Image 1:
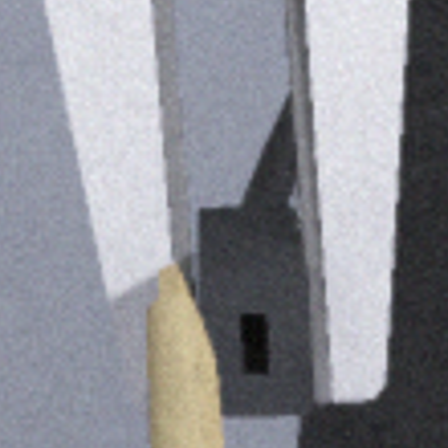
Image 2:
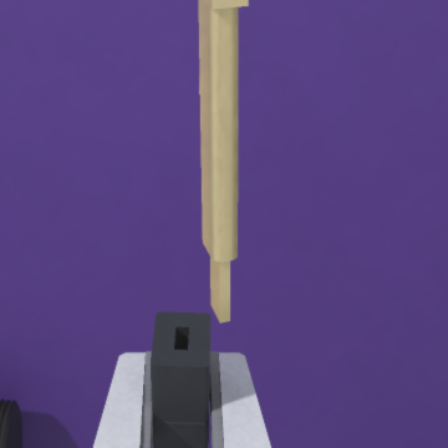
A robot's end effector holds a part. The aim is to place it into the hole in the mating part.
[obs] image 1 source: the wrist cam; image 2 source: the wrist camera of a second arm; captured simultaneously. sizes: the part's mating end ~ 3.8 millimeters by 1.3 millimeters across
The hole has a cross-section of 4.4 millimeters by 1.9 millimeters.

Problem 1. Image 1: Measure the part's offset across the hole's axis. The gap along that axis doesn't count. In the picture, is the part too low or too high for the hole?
It's too high in the picture.
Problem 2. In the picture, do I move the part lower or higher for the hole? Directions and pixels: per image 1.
Move it lower in the picture.
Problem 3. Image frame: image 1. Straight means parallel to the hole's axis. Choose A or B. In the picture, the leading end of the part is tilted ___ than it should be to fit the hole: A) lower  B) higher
B
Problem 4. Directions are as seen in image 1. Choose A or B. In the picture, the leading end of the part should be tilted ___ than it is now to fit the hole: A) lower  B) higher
A
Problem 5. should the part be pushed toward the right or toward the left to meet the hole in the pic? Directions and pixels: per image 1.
toward the right
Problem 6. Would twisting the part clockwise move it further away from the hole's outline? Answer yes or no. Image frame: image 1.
No
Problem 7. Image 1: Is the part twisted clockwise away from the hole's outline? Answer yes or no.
No
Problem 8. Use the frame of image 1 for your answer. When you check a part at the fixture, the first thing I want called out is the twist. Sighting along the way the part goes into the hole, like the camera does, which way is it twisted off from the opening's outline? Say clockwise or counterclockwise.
counterclockwise
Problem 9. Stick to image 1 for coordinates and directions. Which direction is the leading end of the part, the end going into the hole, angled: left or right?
left
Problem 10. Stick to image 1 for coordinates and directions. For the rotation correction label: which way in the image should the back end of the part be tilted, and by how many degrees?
Left, 2°
